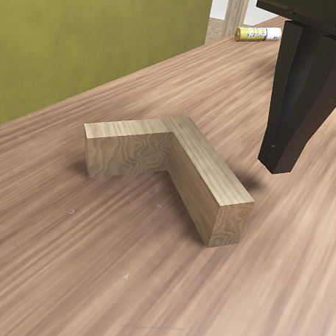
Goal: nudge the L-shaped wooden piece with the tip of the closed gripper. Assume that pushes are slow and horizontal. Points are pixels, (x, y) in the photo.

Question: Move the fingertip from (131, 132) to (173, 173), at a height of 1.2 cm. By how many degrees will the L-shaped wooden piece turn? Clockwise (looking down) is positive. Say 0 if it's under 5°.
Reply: 0
